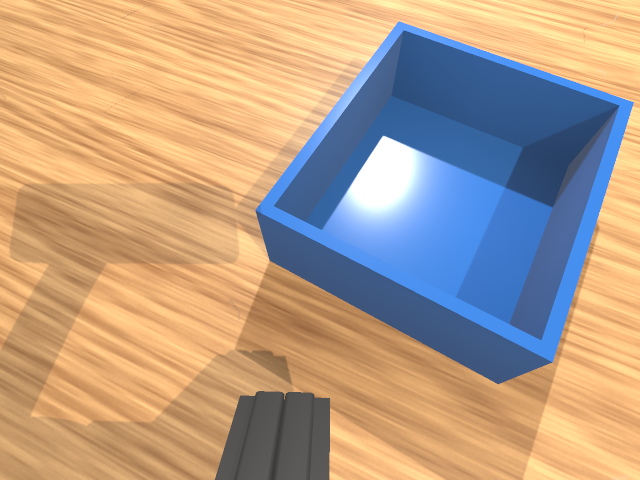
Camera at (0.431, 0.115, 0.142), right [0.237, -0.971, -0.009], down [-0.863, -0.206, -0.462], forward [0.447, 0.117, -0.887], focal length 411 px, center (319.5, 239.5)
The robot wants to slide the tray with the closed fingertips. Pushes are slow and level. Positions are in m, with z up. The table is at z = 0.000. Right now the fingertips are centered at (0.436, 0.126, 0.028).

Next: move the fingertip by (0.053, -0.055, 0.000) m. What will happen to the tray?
It slides, and turns counterclockwise by about 25° (seen from above).

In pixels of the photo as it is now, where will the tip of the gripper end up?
(513, 280)
